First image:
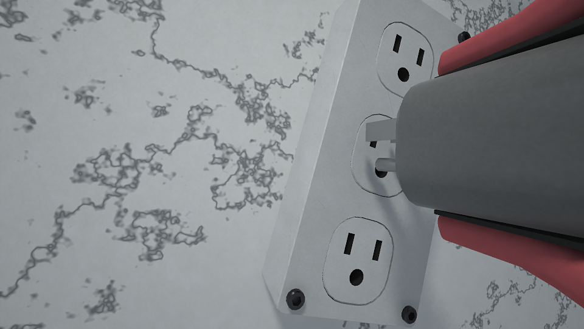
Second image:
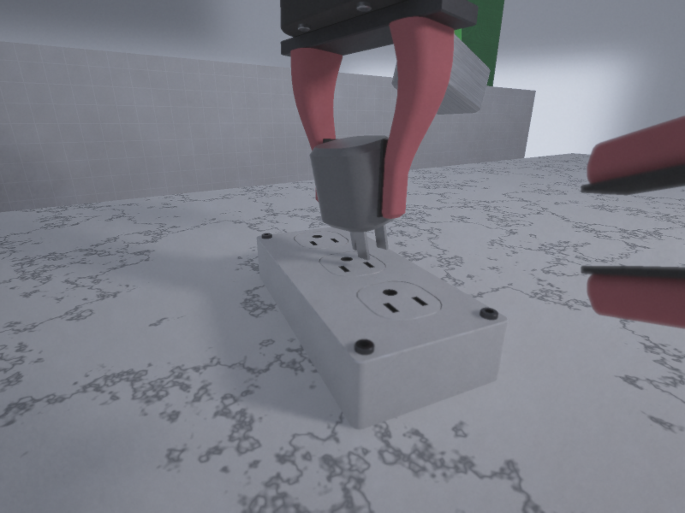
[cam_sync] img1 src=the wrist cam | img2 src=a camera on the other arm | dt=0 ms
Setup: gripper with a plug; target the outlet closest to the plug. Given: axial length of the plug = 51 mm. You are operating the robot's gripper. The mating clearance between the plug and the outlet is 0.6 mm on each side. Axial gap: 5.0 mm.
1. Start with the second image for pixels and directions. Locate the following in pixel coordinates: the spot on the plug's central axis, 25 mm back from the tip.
(358, 201)
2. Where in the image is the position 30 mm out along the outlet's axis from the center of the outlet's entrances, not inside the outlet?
(352, 201)
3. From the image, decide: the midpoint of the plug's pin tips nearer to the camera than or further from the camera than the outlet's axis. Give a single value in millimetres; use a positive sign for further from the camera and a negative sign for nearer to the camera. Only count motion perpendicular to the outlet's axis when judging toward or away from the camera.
3.1
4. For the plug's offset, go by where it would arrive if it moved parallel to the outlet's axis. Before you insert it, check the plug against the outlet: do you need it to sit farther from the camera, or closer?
Closer
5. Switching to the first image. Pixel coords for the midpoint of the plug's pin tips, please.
(379, 148)
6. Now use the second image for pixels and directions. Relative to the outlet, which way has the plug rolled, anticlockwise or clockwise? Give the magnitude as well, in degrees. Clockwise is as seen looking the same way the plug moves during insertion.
17 degrees anticlockwise
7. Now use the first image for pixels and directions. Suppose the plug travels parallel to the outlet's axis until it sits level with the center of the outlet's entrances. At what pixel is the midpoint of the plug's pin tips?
(369, 149)
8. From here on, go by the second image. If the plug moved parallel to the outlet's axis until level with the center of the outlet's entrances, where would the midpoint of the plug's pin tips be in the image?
(365, 261)
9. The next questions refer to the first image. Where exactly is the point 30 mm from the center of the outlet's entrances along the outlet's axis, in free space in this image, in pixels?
(466, 148)
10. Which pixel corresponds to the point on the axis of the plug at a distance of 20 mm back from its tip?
(437, 145)
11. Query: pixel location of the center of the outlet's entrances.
(384, 155)
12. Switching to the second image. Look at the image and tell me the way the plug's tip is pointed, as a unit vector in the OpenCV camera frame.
[0.16, 0.90, 0.42]
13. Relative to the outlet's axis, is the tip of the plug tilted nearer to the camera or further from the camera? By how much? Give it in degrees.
5 degrees further
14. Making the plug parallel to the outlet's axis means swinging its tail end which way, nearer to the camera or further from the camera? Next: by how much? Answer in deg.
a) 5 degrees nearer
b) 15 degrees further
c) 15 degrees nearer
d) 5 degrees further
d
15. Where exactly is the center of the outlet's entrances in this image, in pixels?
(351, 263)
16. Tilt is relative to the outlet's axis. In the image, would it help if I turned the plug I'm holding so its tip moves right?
No
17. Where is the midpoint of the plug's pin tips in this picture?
(365, 251)
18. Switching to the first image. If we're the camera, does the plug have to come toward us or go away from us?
away from us
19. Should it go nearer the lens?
No
